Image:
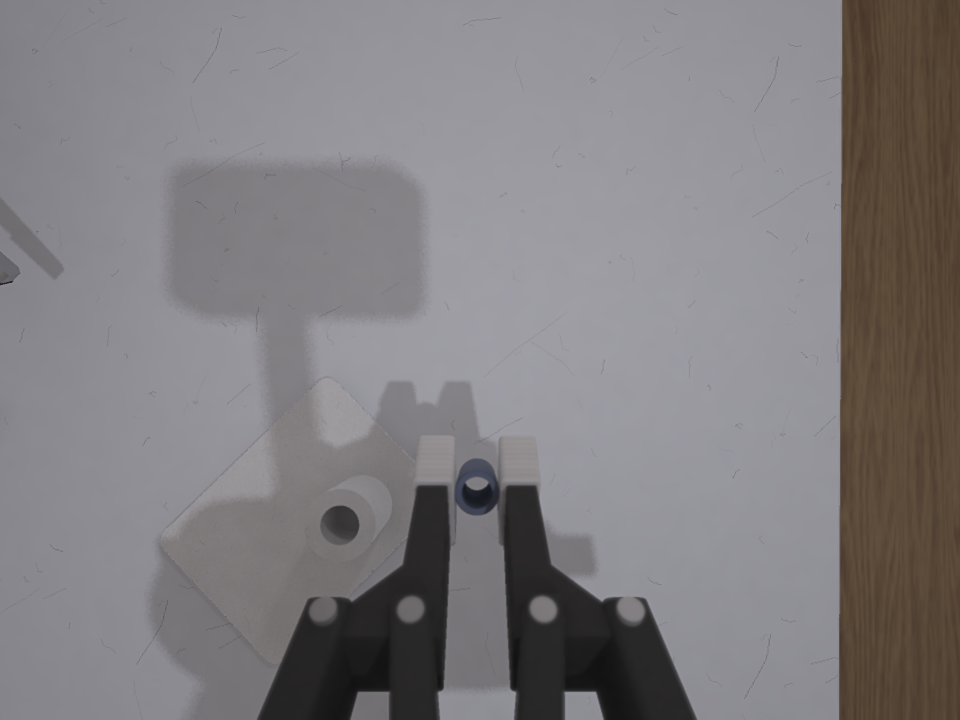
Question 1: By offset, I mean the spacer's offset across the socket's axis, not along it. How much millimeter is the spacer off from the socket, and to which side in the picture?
40 mm to the right

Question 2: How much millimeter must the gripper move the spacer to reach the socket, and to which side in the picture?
40 mm to the left

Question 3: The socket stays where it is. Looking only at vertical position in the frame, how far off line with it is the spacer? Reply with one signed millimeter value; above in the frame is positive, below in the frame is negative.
+15 mm

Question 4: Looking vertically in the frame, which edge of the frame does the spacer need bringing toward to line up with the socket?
The bottom edge
